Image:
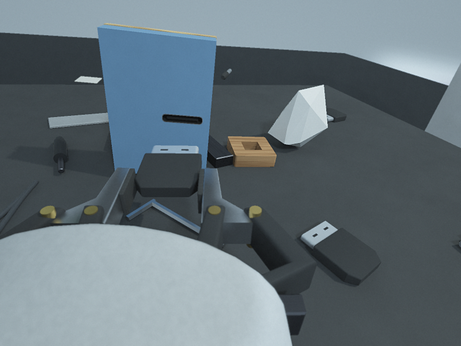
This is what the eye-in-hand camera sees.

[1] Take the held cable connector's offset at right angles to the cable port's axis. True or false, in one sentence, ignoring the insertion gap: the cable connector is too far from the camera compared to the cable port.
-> True, it is too far from the camera.
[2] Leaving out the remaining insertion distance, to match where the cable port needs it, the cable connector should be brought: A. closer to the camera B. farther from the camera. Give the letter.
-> A
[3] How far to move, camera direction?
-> 4 mm toward the camera.
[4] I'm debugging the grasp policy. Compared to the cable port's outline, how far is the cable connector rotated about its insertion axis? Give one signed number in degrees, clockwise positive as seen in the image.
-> -5°
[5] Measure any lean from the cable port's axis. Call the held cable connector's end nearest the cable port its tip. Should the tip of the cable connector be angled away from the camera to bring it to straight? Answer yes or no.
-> yes
